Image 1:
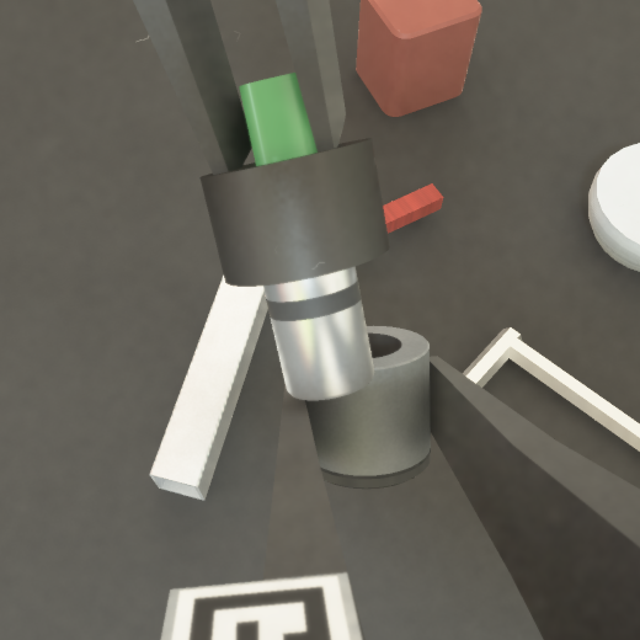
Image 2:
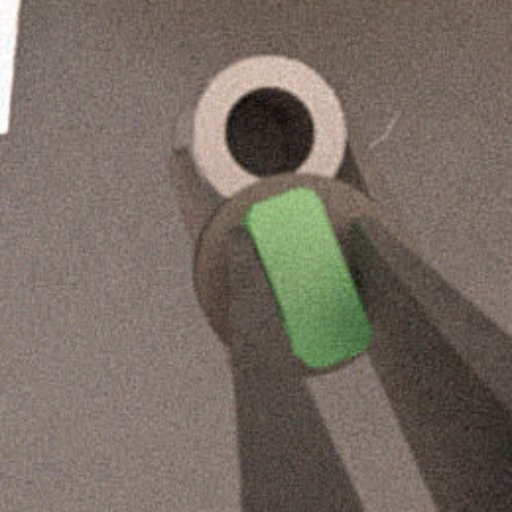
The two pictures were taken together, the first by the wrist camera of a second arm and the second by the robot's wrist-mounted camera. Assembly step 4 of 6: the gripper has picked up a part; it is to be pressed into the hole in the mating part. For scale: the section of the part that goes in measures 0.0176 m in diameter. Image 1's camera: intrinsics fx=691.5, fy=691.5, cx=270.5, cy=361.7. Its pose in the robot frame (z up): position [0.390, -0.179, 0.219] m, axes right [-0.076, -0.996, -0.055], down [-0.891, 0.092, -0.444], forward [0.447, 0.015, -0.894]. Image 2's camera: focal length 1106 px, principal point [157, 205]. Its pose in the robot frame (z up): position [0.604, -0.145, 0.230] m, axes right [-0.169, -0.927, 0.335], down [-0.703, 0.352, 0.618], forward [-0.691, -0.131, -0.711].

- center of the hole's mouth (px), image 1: [362, 345]
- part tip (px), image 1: [330, 383]
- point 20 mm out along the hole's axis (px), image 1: [358, 259]
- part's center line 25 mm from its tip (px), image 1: [305, 259]
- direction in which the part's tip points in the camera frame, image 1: [0.21, 0.93, 0.30]
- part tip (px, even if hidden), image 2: [270, 266]
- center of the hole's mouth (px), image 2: [270, 132]
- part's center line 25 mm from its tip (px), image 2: [285, 270]
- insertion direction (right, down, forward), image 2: [-0.13, 0.03, 0.99]
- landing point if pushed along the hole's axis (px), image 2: [268, 266]
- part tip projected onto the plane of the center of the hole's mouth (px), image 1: [331, 388]

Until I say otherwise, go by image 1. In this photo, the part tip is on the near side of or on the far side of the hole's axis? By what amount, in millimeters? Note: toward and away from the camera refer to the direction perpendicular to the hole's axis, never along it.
24.8 mm to the near side

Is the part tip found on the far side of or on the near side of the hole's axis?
near side

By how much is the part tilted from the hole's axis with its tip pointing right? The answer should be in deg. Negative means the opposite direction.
+7

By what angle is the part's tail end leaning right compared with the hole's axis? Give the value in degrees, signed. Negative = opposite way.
-7

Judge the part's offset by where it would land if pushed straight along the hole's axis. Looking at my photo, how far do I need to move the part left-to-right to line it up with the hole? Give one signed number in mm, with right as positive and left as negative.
+7.0 mm

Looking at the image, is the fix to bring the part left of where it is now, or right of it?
The fix is to bring it right.

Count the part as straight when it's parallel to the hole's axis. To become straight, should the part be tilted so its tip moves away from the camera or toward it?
It should be tilted so its tip moves away from the camera.

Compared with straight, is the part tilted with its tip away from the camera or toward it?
It's tilted with its tip toward the camera.
